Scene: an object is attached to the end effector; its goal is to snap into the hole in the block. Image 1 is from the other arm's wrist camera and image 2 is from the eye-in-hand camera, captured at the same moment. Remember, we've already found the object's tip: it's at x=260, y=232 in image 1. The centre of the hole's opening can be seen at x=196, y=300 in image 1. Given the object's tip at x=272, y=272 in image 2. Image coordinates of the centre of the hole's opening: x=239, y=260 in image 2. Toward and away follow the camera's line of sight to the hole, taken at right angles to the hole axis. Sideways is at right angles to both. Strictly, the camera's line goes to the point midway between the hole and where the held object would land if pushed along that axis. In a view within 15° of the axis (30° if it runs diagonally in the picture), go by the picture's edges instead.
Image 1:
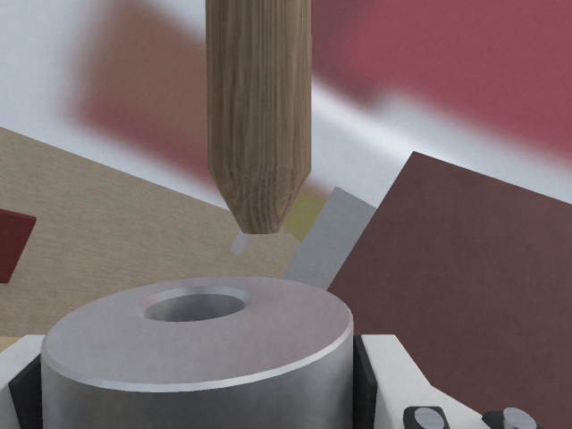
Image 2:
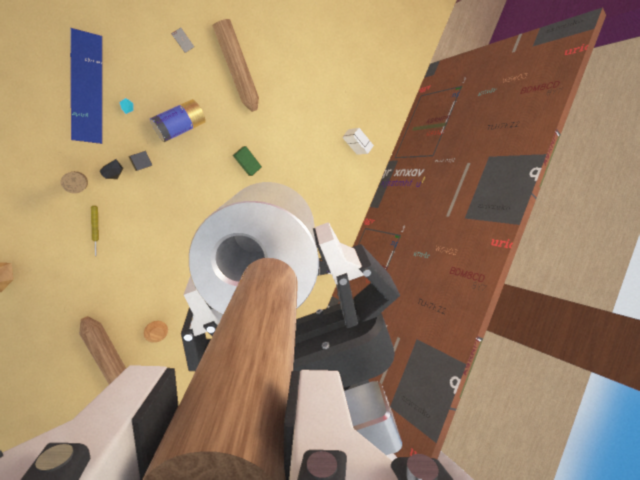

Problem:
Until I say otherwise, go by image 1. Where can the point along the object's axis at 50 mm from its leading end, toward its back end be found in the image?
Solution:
x=259, y=33
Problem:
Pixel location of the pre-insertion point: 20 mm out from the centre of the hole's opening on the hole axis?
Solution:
x=195, y=229
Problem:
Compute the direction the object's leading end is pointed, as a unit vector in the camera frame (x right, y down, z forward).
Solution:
[0.01, 1.00, 0.03]
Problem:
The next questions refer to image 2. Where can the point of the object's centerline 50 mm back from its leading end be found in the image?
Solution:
x=259, y=321
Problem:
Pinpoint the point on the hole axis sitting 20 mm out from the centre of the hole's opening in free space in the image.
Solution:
x=232, y=273
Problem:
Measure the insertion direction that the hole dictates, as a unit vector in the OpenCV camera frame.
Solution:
[-0.04, -0.27, 0.96]
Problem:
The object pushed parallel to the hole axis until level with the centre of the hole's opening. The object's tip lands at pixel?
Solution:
x=275, y=259
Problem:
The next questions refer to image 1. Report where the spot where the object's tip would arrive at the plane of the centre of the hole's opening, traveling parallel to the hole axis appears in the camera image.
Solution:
x=260, y=309
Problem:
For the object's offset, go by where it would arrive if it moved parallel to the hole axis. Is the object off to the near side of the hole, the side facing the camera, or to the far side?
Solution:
near
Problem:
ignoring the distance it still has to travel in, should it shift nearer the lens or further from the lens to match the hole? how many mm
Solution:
further from the lens, 10.2 mm
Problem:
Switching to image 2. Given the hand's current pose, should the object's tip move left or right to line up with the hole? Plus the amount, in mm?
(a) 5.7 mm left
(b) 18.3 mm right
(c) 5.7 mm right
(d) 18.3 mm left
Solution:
d
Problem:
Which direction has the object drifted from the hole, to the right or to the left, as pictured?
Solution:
It has drifted to the right.
